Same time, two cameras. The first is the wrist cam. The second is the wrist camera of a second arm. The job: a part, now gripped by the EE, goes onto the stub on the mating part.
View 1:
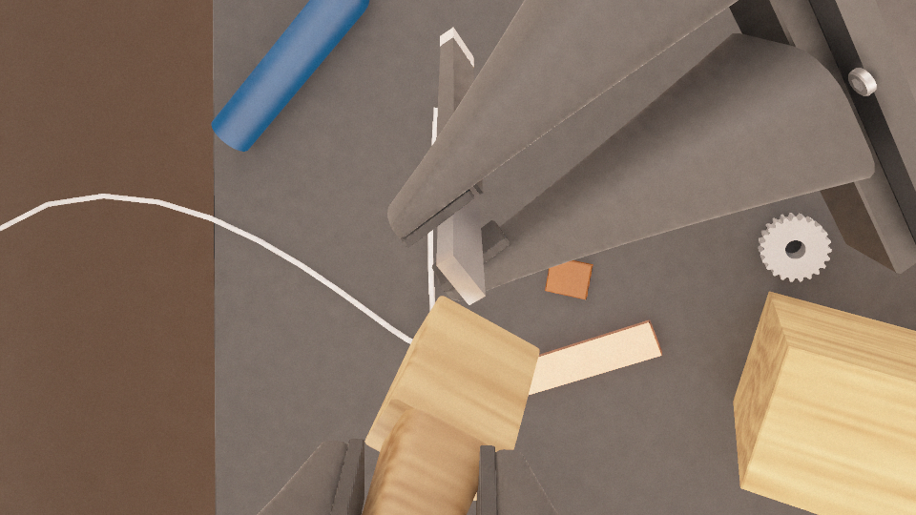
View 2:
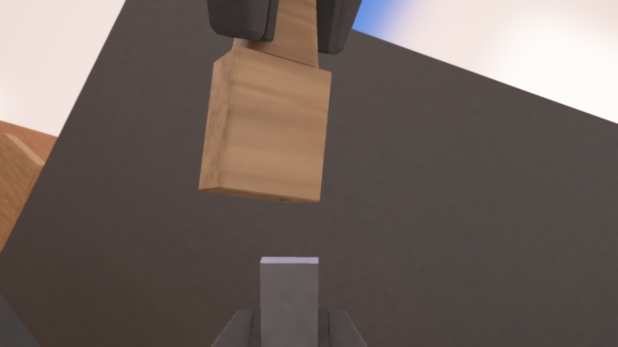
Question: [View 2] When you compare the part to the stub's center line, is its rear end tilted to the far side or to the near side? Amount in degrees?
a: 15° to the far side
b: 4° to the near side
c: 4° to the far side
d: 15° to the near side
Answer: a
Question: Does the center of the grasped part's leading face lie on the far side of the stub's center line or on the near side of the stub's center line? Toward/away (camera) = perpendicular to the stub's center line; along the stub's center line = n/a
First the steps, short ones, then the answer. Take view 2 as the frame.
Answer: View 2: leading end at (258, 196), stub at (289, 260)
View 1: leading end at (475, 343), stub at (461, 280)
Let g be the gap along the axis, d the offset away from view 2's camera, and s the offset to the right in view 2
s ≈ -5.0 mm
In view 2 it looks 10.2 mm out along the axis: 0.95 g + 0.3 d + 0.01 s = 10.2
In view 1 it looks 2.1 mm across the axis (right is positive): -0.79 d - 0.61 s = 2.1
Solving: g = 10.4 mm, d = 1.2 mm
Final answer: Far side
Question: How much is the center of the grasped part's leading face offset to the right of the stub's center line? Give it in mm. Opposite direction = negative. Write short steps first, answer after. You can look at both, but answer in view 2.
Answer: Leading end at (258, 196), stub at (289, 260)
Gap along the axis ≈ 10.3 mm
Pushed straight on, it lands at (259, 258)
Its miss has a component of 30.2 px left
Scale that way ≈ 6.1 px/mm
Offset = 30.2 / 6.1 = 5.0 mm
Final answer: -5.0
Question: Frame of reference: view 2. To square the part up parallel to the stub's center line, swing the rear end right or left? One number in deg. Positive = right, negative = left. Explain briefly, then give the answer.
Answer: Leading end at (258, 196)
30 mm back along its center line: (277, 21)
If it were straight, that would be at (256, 5)
The difference has a component of 20.5 px right
At about 6.2 px/mm, that's 20.5 / 6.2 = 3.3 mm
Its rear end leans asin(3.3 / 30) = 6° that way, so its leading end points left
Final answer: -6
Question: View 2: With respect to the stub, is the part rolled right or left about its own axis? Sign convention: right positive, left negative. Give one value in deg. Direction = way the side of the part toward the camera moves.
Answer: 30
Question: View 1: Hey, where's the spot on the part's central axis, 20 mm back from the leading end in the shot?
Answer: (439, 441)
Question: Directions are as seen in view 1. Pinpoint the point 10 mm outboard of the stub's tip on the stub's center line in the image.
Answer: (461, 317)
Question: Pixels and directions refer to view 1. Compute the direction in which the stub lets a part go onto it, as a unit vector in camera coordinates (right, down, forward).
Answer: [-0.01, -0.52, 0.85]
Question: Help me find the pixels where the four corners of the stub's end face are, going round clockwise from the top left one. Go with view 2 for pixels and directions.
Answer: (262, 256), (318, 257), (318, 263), (260, 262)
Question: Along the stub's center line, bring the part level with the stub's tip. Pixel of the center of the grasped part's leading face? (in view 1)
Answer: (474, 304)
